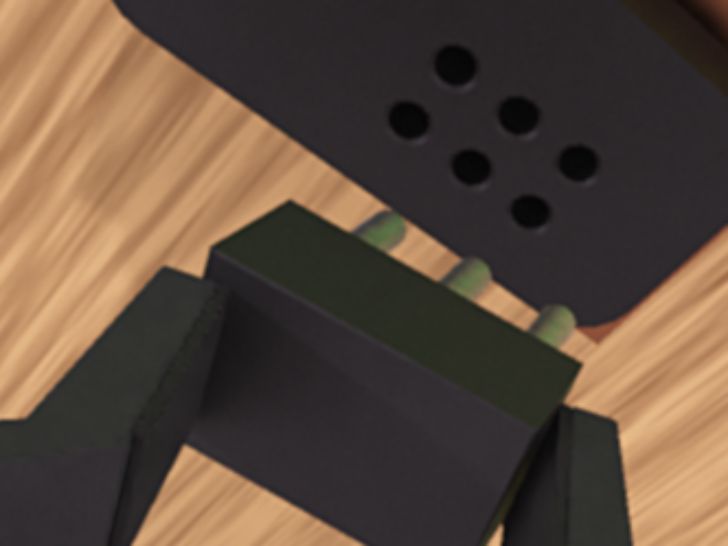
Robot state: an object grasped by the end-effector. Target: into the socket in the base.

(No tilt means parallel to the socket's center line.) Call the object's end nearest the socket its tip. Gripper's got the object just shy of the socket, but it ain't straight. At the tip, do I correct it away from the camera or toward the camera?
Toward

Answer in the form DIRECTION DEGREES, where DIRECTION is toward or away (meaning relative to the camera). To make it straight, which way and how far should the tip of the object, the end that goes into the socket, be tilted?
toward 8

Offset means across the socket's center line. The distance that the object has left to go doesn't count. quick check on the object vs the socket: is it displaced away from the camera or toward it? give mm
away from the camera, 1.0 mm

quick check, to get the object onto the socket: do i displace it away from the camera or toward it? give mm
toward the camera, 1.0 mm

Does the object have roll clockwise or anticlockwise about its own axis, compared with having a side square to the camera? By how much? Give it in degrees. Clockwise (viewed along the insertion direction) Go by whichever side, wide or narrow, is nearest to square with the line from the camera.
Anticlockwise, 18°

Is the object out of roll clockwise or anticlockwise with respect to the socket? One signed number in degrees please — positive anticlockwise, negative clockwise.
19

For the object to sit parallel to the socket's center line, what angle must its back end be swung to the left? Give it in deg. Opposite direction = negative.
-17

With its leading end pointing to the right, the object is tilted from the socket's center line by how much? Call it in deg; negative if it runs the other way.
17

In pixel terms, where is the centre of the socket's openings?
[494, 145]

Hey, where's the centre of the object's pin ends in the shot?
[457, 312]

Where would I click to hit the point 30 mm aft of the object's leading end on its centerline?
[344, 425]

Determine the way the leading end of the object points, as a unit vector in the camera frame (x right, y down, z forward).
[0.26, -0.46, 0.85]

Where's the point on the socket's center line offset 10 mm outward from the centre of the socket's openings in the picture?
[487, 177]

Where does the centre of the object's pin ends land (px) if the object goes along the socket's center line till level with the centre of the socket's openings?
[492, 150]
